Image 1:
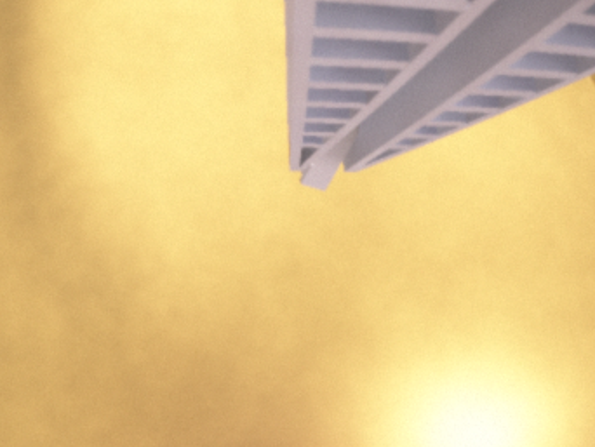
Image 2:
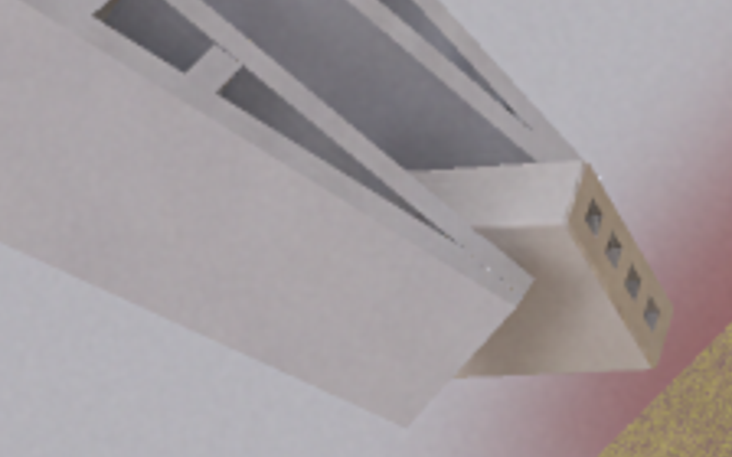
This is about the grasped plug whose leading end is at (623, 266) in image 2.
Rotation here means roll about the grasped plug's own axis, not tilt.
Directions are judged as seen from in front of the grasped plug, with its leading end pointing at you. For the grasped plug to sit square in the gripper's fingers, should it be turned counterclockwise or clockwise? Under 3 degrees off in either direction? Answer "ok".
clockwise
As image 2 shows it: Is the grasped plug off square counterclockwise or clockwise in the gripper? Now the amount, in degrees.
counterclockwise, 17.8 degrees
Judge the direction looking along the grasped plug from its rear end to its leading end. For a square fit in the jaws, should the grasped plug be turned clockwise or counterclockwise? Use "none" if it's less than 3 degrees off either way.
counterclockwise
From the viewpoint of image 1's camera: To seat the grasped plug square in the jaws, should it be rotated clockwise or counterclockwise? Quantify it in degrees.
counterclockwise, 17.8 degrees
